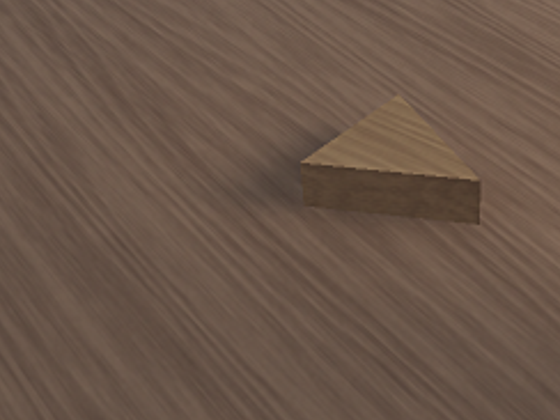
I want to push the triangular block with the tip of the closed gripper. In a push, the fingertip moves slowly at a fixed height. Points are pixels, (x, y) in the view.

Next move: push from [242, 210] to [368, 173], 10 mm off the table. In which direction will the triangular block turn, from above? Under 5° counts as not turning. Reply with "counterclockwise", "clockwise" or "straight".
clockwise
